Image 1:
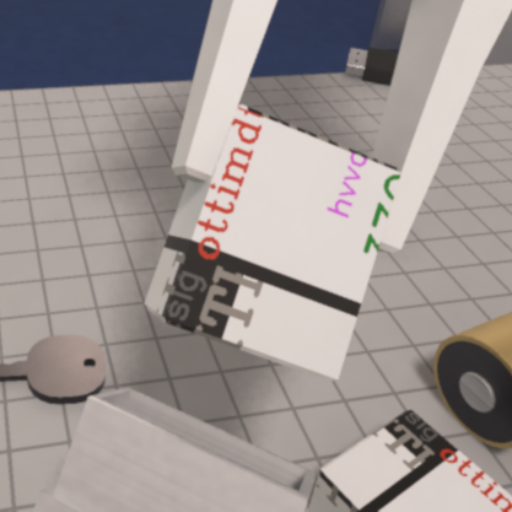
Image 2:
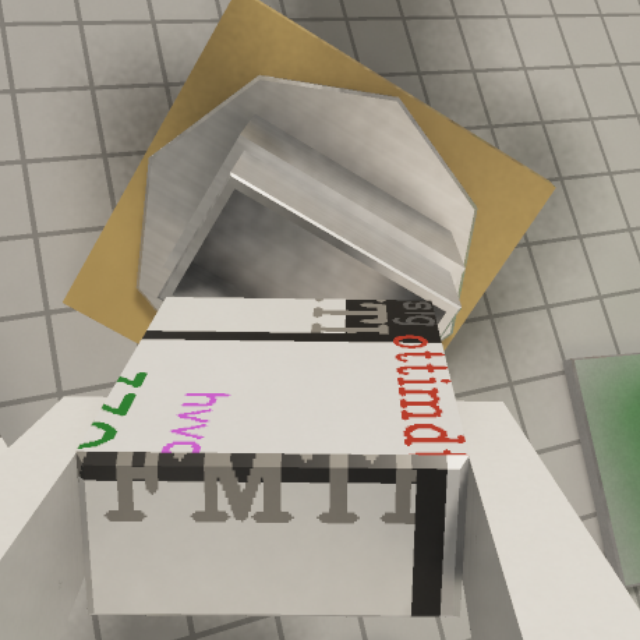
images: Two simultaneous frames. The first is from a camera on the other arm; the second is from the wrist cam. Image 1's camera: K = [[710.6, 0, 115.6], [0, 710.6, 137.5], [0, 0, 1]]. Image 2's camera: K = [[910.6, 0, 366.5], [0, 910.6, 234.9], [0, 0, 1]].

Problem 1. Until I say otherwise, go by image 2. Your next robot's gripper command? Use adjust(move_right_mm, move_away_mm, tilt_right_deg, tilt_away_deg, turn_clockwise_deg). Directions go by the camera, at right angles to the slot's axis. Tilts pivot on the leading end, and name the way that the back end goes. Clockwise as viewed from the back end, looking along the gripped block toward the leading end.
adjust(0.4, -1.3, 0, 0, 30)
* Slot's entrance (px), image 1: (205, 434)
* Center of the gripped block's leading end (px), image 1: (235, 344)
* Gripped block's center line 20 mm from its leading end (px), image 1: (266, 249)
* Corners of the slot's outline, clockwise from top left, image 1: (100, 398), (131, 390), (307, 470), (298, 491)
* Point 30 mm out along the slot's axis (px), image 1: (253, 287)
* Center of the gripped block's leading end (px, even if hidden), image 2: (299, 356)
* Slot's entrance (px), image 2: (309, 303)
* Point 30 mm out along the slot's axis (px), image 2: (299, 384)
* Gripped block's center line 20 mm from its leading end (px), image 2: (290, 422)
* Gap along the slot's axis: 18.1 mm
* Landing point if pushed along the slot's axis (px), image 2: (306, 310)
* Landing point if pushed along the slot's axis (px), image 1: (205, 433)
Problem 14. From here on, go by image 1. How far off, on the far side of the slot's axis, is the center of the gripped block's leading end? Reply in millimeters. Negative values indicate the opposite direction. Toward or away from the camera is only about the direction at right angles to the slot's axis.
+1.4
